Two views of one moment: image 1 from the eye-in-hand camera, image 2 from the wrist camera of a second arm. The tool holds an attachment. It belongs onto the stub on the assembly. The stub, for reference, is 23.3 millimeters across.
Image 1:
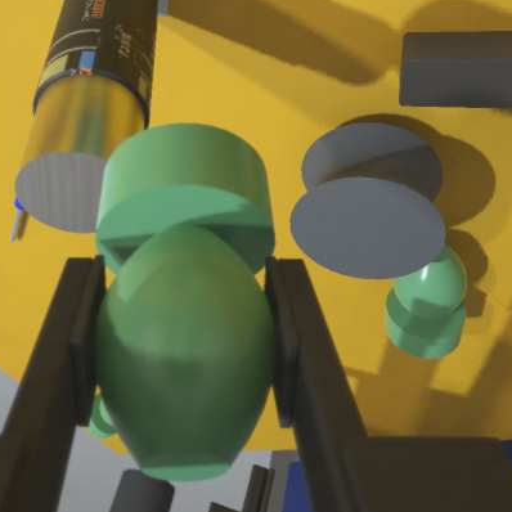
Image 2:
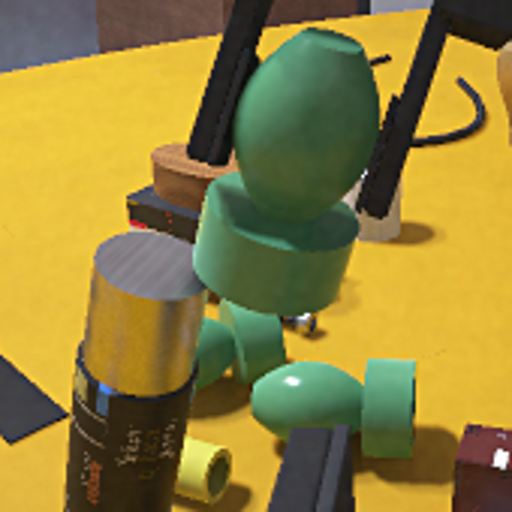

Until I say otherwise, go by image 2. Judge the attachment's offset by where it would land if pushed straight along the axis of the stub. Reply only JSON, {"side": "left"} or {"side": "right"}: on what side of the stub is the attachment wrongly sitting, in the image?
{"side": "right"}
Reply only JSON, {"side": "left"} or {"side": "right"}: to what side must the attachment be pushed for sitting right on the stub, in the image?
{"side": "left"}
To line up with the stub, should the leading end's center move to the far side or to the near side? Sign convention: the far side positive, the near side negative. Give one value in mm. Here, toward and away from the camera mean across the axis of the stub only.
-2.6
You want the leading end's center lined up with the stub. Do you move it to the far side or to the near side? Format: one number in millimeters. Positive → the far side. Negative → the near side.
-2.6
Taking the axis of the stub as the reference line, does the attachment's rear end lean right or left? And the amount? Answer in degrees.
0°
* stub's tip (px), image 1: [76, 195]
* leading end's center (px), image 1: [185, 183]
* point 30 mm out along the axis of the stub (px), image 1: [49, 339]
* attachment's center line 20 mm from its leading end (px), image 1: [185, 276]
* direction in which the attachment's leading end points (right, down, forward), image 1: [0.00, -0.72, 0.69]
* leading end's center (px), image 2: [266, 271]
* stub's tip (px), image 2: [153, 264]
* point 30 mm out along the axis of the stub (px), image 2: [181, 121]
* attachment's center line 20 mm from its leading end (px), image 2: [291, 181]
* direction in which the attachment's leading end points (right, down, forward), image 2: [-0.32, 0.81, 0.49]
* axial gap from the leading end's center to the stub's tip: 2.3 mm
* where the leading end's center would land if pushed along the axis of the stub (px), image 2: [264, 281]
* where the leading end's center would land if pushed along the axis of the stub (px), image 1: [185, 174]
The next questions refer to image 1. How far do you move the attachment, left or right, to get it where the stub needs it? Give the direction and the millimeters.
19.9 mm left
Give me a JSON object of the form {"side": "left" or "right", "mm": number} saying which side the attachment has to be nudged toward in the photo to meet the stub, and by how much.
{"side": "left", "mm": 19.9}
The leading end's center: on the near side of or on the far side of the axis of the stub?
near side
